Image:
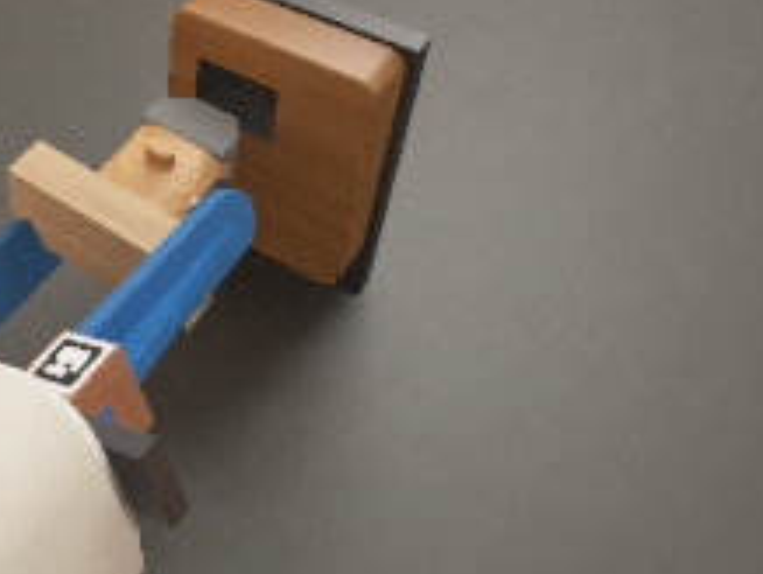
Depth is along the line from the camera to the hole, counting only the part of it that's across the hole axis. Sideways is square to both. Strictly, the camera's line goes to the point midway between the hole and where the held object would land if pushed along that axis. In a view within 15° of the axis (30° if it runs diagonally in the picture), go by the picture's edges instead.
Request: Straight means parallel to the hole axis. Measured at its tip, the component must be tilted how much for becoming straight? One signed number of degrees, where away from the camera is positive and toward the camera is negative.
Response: +3°
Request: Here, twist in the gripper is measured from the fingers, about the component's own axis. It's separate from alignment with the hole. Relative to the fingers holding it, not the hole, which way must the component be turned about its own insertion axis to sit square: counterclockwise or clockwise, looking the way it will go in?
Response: Counterclockwise
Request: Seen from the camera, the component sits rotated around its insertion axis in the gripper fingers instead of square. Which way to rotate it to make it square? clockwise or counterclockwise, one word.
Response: counterclockwise
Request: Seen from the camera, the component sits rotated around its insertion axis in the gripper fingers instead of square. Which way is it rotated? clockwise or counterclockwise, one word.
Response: clockwise
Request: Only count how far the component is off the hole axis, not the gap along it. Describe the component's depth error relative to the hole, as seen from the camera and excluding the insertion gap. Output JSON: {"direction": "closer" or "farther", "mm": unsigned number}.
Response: {"direction": "farther", "mm": 7}
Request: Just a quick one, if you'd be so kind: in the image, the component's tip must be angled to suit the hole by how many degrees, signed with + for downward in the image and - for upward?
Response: +2°
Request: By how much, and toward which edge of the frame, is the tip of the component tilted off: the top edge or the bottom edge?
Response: 2° toward the top edge
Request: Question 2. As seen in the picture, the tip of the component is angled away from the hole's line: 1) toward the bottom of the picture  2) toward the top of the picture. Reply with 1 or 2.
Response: 2
